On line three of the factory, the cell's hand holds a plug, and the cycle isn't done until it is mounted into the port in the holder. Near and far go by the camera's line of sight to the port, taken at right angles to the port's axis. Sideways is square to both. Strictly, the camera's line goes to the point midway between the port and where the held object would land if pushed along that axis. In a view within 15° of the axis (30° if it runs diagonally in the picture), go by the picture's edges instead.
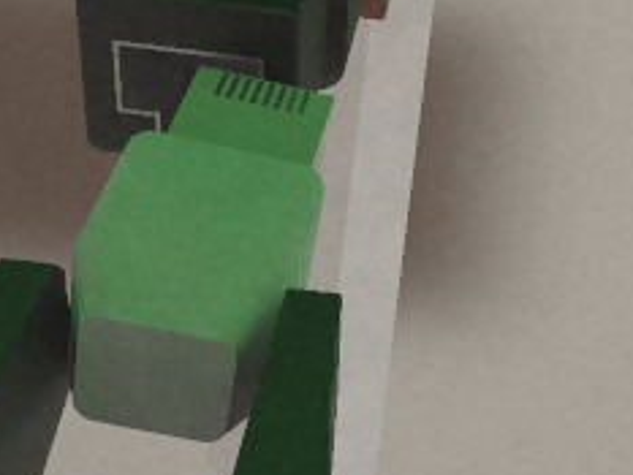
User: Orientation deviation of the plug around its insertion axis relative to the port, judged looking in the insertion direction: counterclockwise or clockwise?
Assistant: clockwise

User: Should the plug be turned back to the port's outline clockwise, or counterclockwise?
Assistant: counterclockwise

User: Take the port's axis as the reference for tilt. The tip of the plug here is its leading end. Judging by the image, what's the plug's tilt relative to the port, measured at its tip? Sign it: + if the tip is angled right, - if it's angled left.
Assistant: 2°

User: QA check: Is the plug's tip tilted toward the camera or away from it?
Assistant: The tip is tilted 3° away from the camera.

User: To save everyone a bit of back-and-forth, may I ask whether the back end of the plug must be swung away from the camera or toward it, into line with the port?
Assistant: Away

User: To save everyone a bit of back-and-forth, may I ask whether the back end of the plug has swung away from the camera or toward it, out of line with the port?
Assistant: Toward

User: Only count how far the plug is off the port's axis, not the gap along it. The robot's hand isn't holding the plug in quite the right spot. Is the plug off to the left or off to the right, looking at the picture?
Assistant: It's off to the right.

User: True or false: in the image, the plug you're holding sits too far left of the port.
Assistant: False

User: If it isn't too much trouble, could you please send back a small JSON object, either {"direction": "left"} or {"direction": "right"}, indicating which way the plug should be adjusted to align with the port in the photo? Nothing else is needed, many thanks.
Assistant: {"direction": "left"}
